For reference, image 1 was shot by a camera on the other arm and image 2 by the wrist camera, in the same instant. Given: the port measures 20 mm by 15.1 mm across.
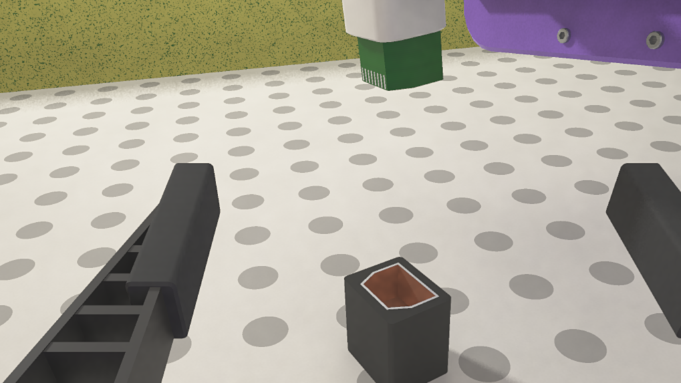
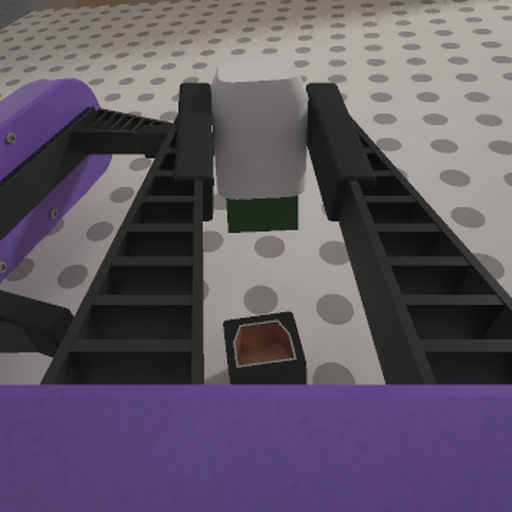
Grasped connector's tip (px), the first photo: x=398, y=79
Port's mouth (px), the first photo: x=395, y=287
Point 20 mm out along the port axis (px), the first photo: x=395, y=231
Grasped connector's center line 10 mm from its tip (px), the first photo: x=395, y=42
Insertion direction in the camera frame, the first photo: [0.04, 0.89, 0.46]
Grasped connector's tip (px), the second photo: x=260, y=215
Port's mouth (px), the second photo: x=262, y=342
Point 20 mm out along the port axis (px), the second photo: x=258, y=305
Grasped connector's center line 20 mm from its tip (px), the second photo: x=258, y=157
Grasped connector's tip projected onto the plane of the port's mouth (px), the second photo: x=273, y=349
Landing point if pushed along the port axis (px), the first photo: x=399, y=278
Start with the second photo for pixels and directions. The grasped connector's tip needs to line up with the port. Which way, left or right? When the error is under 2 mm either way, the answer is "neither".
Left
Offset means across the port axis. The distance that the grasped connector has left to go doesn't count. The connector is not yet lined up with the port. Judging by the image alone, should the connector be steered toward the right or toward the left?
Toward the left
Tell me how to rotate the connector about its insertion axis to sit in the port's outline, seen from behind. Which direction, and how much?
Counterclockwise, 3.8 degrees
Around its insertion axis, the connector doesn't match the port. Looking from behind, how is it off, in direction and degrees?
Clockwise by 3.8°
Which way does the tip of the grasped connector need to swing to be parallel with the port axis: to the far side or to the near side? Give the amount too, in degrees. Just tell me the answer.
3.8° to the far side
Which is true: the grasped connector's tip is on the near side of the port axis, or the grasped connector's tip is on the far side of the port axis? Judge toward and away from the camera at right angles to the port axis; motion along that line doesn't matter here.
Near side
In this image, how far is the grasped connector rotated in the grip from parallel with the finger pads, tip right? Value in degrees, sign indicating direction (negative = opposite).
4.3
